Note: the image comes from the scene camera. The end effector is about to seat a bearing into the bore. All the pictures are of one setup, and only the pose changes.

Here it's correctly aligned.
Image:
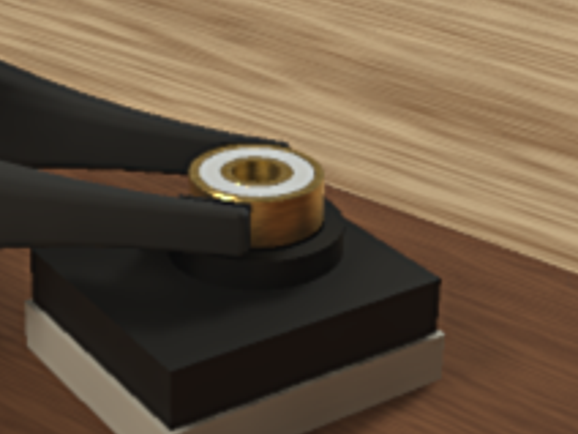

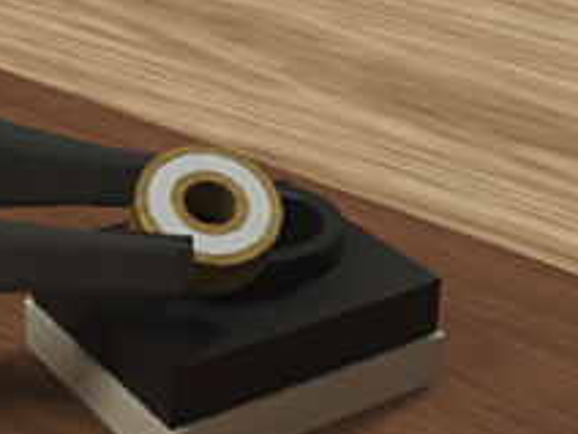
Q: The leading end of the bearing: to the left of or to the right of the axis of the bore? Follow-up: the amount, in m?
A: left, 0.0160 m

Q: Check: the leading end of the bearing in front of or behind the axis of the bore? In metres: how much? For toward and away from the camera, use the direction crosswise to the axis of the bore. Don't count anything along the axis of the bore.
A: in front, 0.0297 m

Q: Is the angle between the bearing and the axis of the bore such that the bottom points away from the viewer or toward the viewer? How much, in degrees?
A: away, 26 degrees
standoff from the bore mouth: 0.0101 m

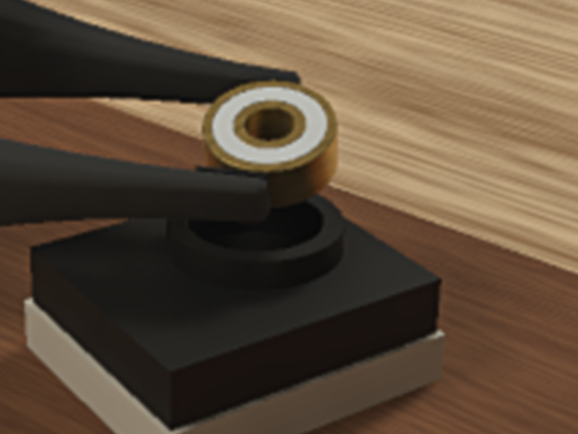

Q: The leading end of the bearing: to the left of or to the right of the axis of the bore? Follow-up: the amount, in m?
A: right, 0.0044 m

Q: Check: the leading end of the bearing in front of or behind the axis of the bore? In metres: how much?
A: behind, 0.0101 m

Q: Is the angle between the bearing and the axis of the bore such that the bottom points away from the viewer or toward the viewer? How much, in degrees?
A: away, 19 degrees
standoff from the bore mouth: 0.0146 m

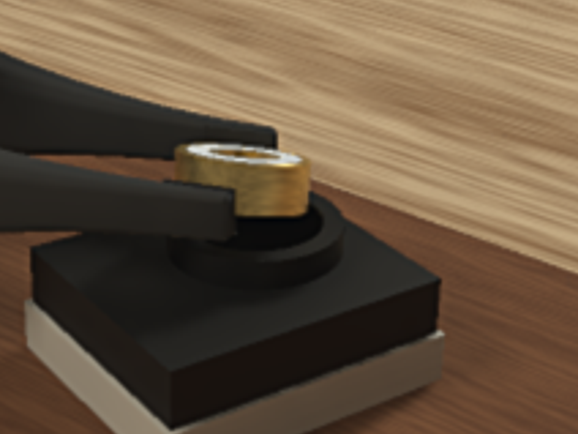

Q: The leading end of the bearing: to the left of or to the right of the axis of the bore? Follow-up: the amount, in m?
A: left, 0.0049 m

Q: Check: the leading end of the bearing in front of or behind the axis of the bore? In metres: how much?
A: in front, 0.0019 m

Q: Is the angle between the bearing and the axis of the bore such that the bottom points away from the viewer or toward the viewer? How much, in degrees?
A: toward, 17 degrees
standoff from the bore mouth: 0.0061 m

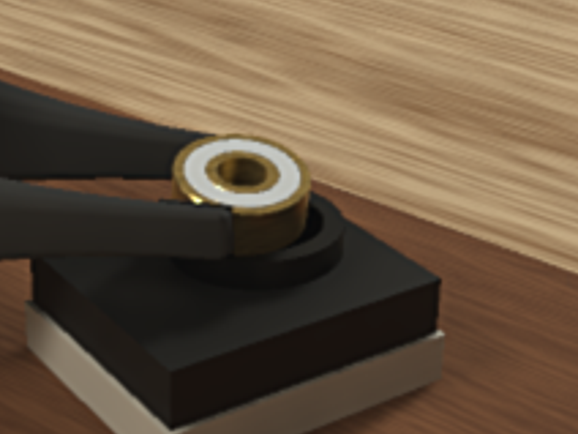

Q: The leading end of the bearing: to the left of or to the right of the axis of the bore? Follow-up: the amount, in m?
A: left, 0.0053 m

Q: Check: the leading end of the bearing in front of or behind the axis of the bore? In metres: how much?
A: in front, 0.0048 m

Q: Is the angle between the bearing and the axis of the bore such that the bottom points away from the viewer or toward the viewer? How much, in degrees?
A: away, 10 degrees
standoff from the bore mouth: 0.0044 m

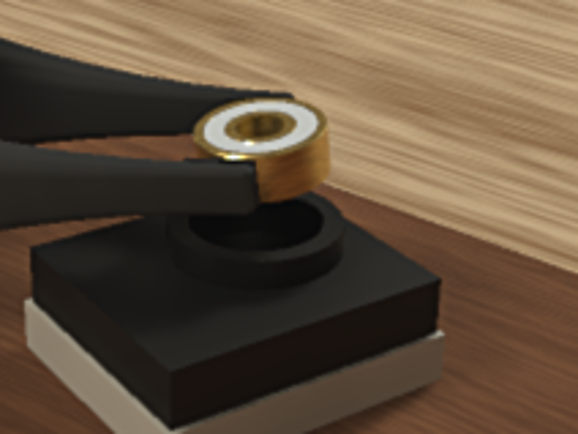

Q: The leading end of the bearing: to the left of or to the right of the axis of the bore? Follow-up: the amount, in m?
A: right, 0.0024 m

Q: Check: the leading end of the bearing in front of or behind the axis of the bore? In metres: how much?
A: behind, 0.0081 m

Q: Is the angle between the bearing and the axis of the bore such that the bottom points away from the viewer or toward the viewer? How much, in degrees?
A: away, 3 degrees
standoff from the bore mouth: 0.0124 m

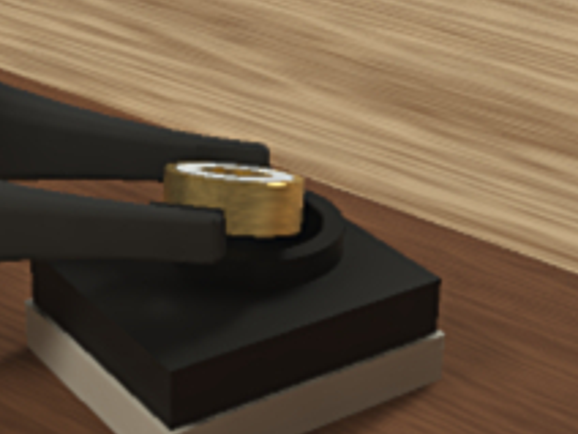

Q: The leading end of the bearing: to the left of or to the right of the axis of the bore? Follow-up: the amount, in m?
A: left, 0.0073 m

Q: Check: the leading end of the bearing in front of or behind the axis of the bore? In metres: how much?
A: in front, 0.0158 m

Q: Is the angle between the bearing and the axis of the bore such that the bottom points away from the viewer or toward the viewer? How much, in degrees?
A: toward, 18 degrees
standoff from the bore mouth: 0.0065 m

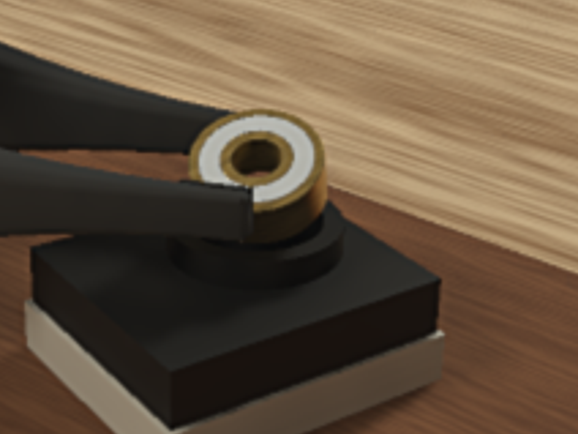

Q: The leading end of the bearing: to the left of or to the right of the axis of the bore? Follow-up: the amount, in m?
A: right, 0.0013 m

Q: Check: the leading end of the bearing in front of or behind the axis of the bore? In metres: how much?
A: behind, 0.0019 m

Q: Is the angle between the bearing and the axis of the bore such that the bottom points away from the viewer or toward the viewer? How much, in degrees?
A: away, 24 degrees
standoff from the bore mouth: 0.0084 m
